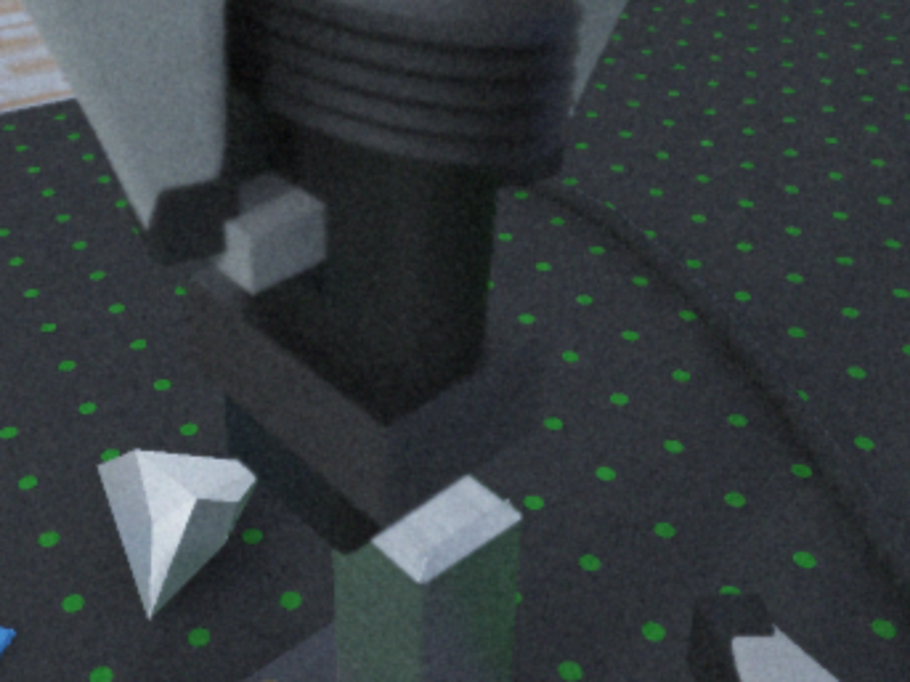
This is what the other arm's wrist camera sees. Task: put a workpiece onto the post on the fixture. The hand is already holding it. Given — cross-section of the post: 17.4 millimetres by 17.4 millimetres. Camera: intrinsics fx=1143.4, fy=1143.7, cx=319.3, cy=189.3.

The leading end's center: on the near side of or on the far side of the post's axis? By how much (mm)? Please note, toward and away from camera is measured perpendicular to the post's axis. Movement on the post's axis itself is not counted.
Near side, 5.7 mm
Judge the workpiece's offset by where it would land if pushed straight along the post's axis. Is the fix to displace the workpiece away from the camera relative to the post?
Yes
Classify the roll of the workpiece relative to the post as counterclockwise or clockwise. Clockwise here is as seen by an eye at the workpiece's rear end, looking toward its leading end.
Counterclockwise
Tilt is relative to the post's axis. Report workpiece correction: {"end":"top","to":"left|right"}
{"end":"top","to":"left"}
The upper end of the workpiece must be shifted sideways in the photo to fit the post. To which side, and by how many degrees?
Left, 2°
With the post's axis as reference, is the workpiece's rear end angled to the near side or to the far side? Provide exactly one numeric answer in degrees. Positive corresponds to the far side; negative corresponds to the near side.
-3
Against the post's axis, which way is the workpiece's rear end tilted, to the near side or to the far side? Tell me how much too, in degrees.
Near side, 3 degrees
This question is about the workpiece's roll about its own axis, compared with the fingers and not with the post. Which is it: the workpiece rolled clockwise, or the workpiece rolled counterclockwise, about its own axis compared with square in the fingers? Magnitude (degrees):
Counterclockwise, 18 degrees
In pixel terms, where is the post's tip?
(426, 496)
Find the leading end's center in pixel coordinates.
(353, 456)
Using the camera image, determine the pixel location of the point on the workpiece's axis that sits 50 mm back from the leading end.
(358, 60)
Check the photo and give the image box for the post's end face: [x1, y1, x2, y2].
[340, 439, 513, 562]
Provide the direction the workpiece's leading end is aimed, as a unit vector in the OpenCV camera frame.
[0.01, 0.86, 0.51]
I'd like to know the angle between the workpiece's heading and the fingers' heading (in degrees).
3 degrees
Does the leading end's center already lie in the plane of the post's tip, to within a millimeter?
No
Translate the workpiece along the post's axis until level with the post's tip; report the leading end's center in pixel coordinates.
(355, 529)
